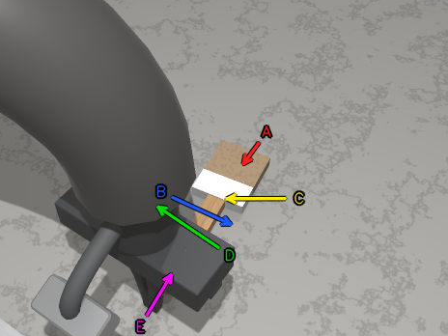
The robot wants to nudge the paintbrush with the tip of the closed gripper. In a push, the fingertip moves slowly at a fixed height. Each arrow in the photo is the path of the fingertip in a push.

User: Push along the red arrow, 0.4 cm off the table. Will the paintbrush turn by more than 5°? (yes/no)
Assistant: no

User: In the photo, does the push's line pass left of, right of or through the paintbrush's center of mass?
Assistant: Through it

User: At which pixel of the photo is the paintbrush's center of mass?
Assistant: (217, 198)

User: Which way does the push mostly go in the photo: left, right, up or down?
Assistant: down
